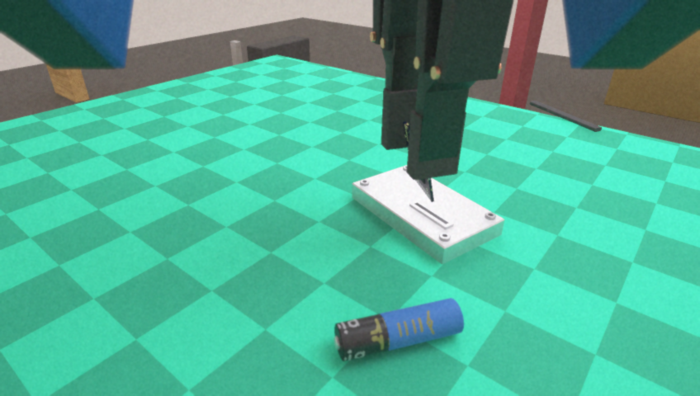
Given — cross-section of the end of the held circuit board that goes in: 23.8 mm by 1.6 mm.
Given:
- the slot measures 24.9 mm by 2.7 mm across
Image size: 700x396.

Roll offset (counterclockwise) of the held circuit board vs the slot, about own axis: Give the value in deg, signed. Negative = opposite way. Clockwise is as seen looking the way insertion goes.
-18
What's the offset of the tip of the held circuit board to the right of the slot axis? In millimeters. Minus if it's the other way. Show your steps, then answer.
Tip at x=423, y=188, slot at x=430, y=212
Gap along the axis ≈ 14.1 mm
Pushed straight in, it lands at x=420, y=211
Its miss has a component of 10.4 px left
Scale that way ≈ 1.87 px/mm
Offset = 10.4 / 1.87 = 5.6 mm
So: -5.6
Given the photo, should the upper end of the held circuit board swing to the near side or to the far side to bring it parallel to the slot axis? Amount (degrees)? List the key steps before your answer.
If it were straight, the held circuit board would be seen about 61° from end-on
It's seen about 48° from end-on
Its upper end leans 61 - 48 = 13° to the near side, so its tip points to the far side
So: 13° to the far side
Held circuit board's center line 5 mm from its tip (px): x=421, y=181
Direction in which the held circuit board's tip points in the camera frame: [0.23, 0.73, 0.65]
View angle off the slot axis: 58°
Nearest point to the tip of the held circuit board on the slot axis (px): x=433, y=190
